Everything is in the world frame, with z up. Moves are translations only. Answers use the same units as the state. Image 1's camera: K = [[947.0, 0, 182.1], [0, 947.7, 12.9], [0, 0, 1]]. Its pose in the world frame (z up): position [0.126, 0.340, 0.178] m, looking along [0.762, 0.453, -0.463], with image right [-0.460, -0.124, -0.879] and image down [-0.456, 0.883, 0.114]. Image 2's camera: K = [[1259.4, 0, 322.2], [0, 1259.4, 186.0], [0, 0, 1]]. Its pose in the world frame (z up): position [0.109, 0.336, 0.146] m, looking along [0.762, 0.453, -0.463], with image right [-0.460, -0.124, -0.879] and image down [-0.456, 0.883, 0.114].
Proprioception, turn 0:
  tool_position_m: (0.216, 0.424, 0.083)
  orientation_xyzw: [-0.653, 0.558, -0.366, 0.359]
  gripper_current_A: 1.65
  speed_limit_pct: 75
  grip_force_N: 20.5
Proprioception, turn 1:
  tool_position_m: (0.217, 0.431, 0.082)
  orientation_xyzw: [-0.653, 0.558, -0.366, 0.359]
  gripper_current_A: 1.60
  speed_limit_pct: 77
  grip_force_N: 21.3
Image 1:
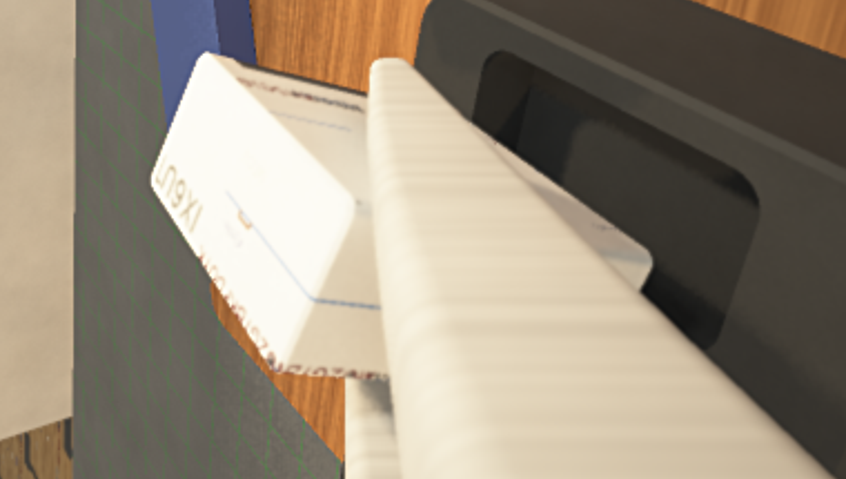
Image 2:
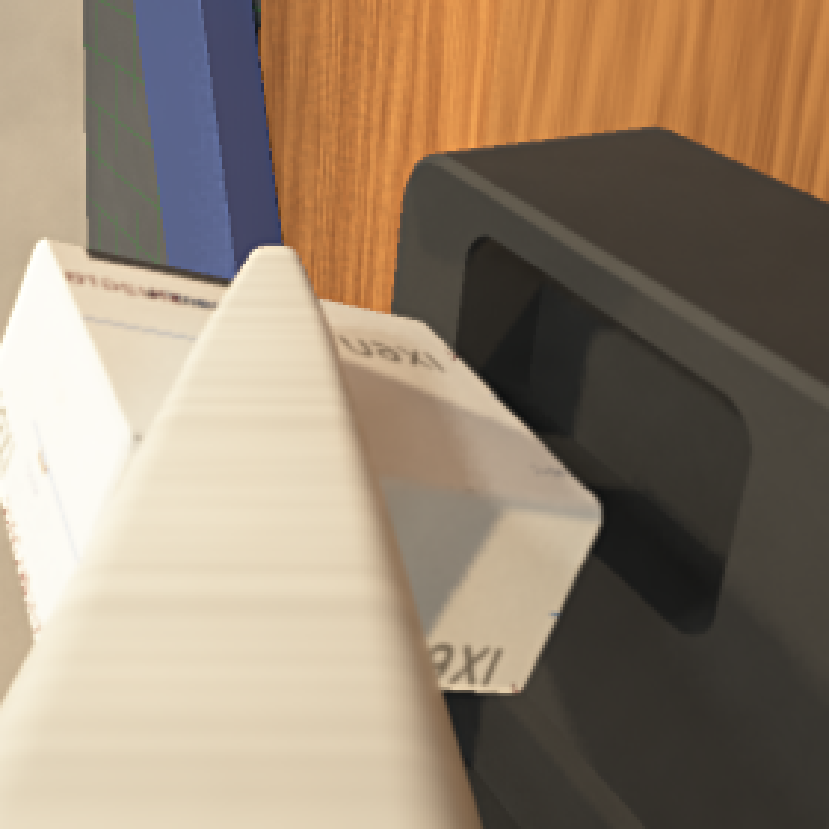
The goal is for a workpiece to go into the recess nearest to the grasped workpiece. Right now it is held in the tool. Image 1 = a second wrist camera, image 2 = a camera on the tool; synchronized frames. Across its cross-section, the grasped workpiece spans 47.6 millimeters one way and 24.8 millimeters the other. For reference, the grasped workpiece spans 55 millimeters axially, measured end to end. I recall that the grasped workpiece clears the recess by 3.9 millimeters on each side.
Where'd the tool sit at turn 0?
(0.216, 0.424, 0.083)

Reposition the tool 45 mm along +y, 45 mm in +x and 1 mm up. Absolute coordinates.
(0.262, 0.476, 0.083)

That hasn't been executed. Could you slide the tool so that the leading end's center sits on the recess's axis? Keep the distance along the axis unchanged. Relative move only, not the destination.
(0.001, -0.006, 0.000)
